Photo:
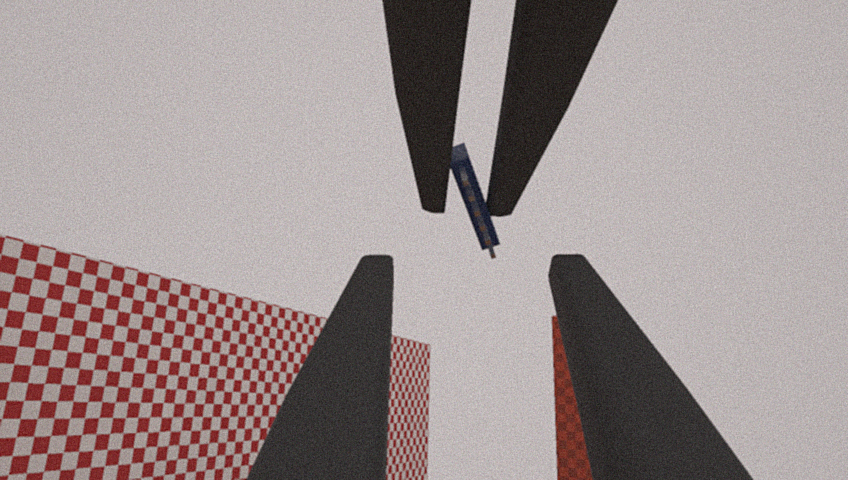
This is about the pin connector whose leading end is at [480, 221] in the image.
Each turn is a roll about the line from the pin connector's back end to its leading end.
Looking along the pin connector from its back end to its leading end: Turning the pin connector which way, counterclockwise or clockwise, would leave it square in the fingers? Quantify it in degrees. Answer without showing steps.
counterclockwise, 26 deg
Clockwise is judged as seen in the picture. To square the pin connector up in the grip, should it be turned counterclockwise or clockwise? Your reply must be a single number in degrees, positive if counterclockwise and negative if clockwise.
-26
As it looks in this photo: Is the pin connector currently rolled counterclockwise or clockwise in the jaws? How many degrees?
counterclockwise, 26 deg
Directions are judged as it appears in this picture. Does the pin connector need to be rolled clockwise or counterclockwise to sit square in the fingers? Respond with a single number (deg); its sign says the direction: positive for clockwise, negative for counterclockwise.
26
